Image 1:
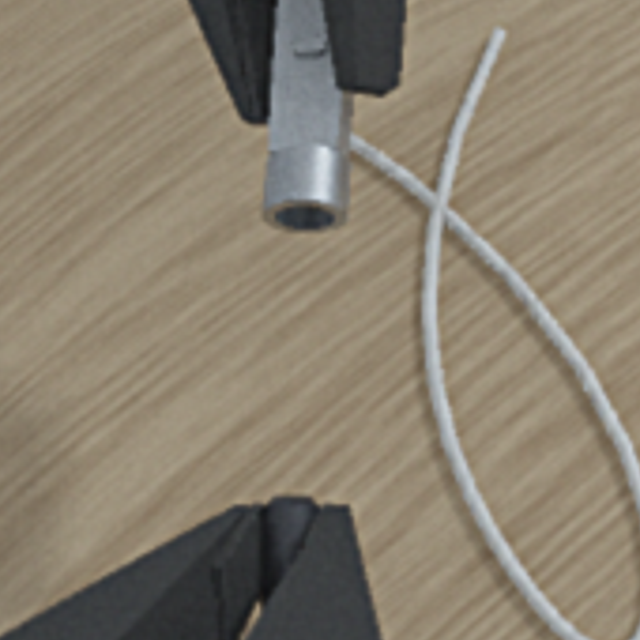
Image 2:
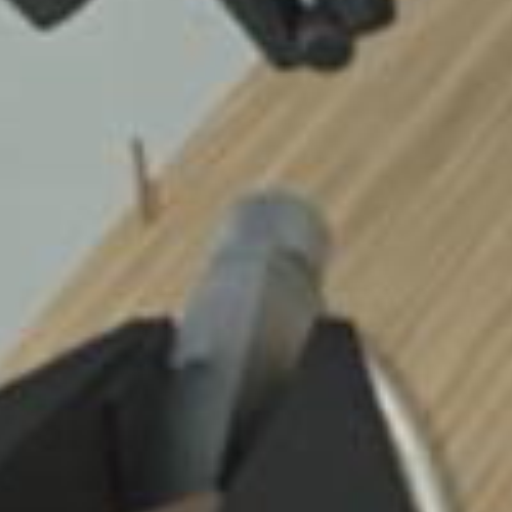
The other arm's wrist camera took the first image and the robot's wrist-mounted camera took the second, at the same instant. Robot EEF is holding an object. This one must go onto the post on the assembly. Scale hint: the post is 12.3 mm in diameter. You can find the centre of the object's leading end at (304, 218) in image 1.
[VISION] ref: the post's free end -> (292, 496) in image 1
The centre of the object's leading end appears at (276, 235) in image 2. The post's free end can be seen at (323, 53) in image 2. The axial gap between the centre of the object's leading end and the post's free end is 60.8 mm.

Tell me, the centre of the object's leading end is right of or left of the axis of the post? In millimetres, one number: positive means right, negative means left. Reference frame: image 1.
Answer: 0.0
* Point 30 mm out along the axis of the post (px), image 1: (297, 353)
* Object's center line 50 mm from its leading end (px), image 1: (319, 31)
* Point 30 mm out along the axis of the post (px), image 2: (302, 133)
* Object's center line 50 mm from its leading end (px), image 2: (223, 459)
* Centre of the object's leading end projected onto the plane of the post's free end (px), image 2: (323, 53)
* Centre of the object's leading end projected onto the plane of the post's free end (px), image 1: (292, 496)
